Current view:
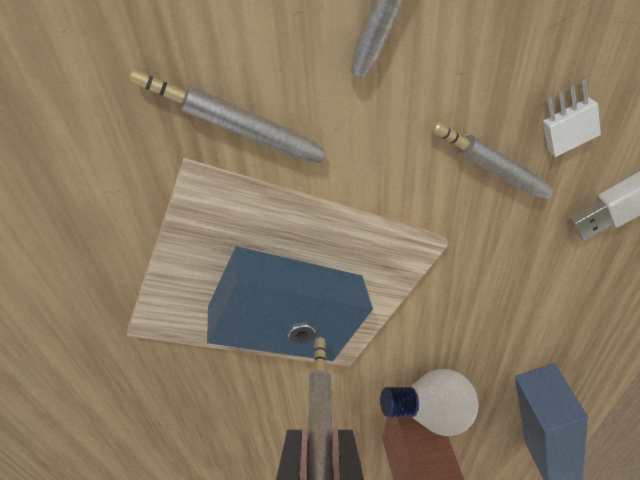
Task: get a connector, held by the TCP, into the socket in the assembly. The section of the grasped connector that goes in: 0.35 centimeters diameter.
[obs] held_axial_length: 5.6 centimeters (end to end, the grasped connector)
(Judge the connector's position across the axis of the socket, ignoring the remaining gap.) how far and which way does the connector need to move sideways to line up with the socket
5.8 mm left
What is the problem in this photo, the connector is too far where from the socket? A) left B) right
B
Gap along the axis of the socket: 6.2 mm
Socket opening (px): [302, 334]
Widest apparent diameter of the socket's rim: 12 px
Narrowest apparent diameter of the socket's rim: 7 px
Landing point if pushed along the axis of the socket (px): [317, 324]
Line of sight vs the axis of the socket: 53.3°
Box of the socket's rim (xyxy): [296, 331, 307, 338]
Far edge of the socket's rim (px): [302, 338]
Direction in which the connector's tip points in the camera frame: [0.00, -0.67, 0.74]
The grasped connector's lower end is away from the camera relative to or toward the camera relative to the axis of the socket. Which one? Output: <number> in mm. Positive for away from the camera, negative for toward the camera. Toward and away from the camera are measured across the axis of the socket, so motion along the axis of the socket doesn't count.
-3.9
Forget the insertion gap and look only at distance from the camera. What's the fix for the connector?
Move it away from the camera.
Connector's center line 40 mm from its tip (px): [319, 461]
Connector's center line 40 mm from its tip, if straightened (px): [343, 459]
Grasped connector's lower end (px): [319, 339]
